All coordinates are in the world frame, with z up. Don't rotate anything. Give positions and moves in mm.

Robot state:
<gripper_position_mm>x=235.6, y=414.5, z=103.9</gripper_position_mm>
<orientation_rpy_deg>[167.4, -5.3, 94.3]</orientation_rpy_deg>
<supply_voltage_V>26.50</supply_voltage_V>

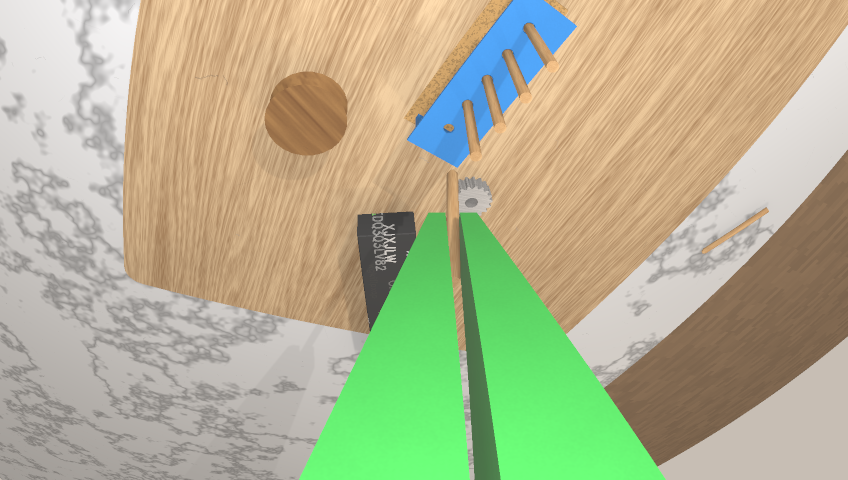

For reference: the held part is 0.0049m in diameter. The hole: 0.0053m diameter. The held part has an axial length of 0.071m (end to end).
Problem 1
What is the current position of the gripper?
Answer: x=235.6, y=414.5, z=103.9

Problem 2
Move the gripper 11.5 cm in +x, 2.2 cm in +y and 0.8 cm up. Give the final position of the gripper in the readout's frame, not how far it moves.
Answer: x=350.6, y=436.5, z=111.9
